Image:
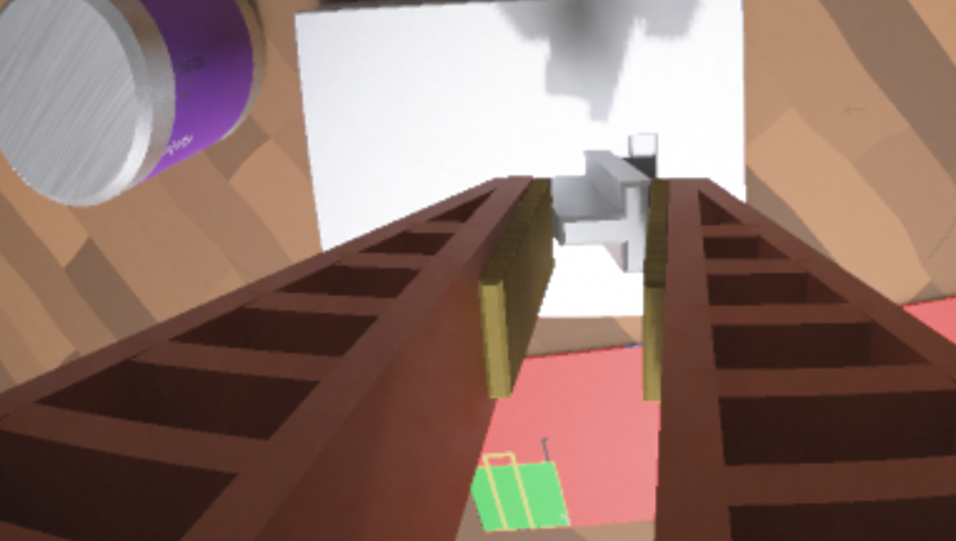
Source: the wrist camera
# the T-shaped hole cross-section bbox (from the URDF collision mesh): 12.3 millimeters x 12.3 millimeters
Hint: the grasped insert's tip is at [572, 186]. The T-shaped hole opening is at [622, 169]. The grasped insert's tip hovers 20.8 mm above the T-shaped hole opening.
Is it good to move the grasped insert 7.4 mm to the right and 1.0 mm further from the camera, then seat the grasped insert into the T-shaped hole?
No. Swing the grasped insert's tail end 11 degrees to the left and 11 degrees further from the camera, pivoting on its tip. Then make that move, and guide it straight in.
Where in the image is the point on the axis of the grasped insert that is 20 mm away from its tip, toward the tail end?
[590, 209]
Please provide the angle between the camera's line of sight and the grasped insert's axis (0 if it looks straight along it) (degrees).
12
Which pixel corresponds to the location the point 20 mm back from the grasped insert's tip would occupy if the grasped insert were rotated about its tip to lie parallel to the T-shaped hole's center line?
[555, 228]
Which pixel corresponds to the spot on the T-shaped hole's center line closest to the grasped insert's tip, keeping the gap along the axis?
[614, 205]
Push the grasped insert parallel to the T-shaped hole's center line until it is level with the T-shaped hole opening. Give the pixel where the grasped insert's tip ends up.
[585, 153]
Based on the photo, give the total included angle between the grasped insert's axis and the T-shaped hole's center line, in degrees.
16
